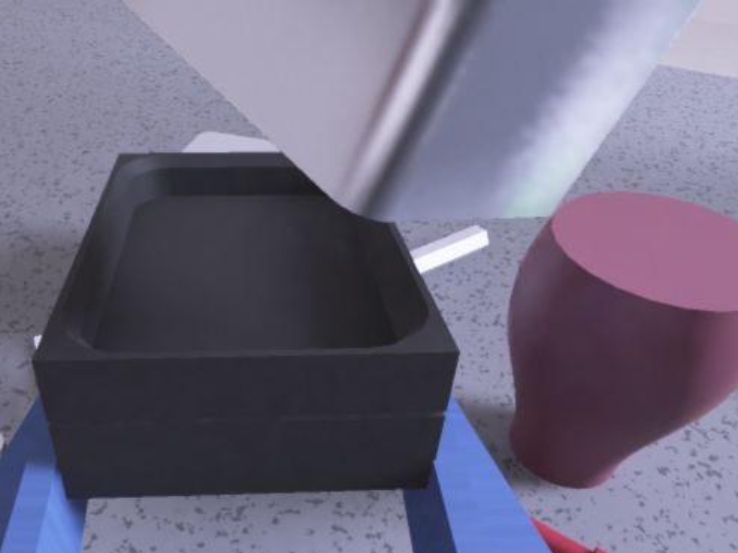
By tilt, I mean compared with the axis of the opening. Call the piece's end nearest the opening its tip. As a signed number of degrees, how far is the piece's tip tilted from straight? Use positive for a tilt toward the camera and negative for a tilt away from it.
-4°
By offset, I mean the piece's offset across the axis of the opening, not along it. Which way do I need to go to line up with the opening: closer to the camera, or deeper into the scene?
Deeper into the scene.
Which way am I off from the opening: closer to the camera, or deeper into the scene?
Closer to the camera.
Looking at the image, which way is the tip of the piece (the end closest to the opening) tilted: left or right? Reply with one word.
left
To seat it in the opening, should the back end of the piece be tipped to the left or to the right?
left
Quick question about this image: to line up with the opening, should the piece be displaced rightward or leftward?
It should be displaced leftward.
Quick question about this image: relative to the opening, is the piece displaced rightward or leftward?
It's displaced rightward.
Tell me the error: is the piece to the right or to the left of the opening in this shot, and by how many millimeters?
To the right, 9.8 millimeters
